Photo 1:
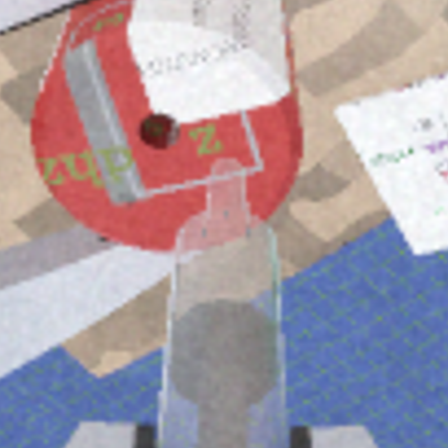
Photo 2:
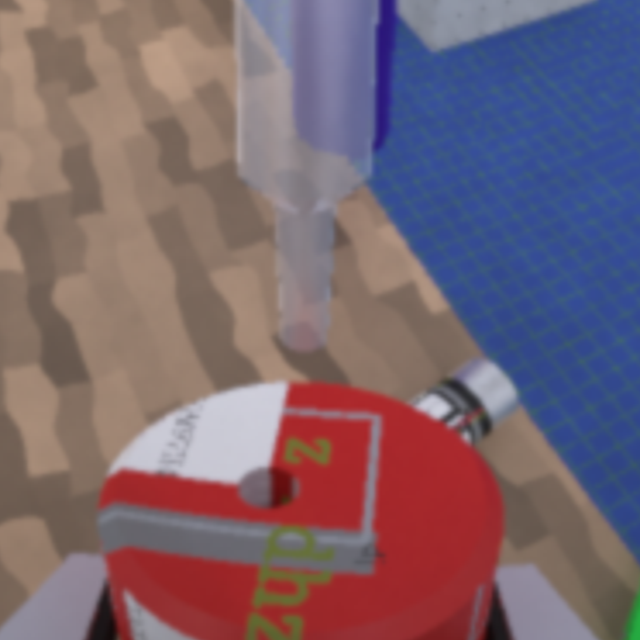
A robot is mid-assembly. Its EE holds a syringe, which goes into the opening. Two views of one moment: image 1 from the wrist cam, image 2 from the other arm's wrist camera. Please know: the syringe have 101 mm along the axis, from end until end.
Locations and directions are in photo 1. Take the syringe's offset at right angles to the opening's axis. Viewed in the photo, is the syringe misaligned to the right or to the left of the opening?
Right
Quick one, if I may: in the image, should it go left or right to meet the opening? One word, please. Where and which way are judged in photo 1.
left
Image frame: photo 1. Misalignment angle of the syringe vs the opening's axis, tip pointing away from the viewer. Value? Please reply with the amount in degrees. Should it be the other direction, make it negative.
0
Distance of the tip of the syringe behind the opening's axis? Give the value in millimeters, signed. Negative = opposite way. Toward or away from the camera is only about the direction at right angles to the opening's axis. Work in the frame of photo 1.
-1.0
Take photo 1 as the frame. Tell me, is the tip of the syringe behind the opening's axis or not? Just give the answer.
no
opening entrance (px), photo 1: (159, 131)
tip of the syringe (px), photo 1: (227, 172)
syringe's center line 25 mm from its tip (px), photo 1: (225, 277)
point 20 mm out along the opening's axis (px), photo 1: (149, 202)
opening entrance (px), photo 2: (268, 487)
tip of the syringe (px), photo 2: (304, 338)
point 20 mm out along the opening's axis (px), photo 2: (264, 327)
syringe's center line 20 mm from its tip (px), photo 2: (305, 157)
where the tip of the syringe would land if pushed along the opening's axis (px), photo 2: (303, 428)
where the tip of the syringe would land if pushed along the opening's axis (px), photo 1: (227, 130)
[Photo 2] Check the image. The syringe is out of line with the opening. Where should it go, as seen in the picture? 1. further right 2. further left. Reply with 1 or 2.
2
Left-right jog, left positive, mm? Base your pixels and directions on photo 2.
3.6 mm
